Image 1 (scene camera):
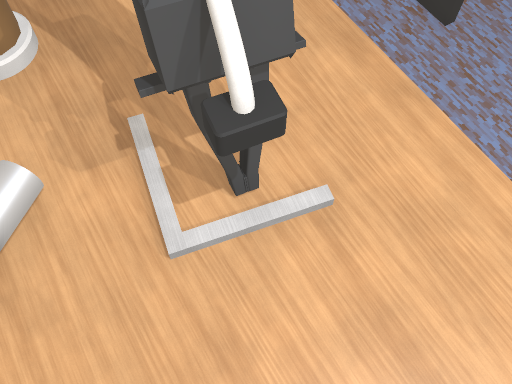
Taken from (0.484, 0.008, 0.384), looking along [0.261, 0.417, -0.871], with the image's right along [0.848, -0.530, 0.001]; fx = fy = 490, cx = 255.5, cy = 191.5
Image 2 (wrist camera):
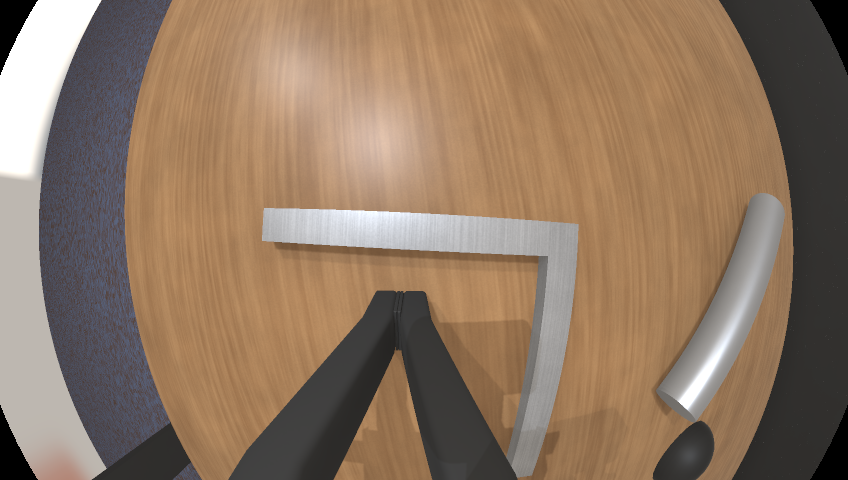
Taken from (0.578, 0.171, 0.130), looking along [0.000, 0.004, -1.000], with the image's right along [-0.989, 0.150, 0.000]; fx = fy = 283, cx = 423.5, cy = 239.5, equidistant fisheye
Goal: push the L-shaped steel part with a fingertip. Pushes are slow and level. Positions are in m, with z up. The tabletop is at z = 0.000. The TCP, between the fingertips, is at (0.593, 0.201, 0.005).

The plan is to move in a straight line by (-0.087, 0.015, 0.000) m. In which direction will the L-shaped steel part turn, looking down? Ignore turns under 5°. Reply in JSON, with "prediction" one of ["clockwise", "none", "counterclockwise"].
{"prediction": "none"}
